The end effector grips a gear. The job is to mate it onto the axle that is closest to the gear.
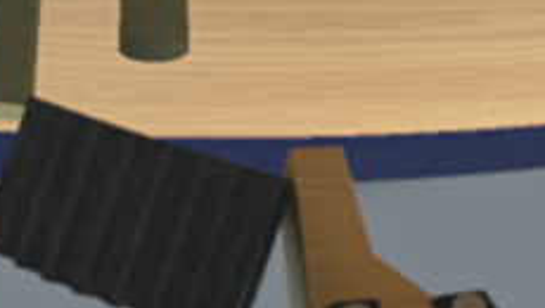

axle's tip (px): (154,50)
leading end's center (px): (161,140)
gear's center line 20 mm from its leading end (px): (118,263)
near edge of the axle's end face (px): (153,36)
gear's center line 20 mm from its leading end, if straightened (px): (161,271)
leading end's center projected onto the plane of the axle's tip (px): (161,52)

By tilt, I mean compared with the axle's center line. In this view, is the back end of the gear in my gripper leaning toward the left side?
Yes

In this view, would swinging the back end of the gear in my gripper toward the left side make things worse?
Yes

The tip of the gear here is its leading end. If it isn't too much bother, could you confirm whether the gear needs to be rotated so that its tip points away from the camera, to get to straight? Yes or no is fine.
Yes

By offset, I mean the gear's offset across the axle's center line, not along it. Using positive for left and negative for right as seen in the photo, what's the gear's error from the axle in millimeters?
-1.1 mm
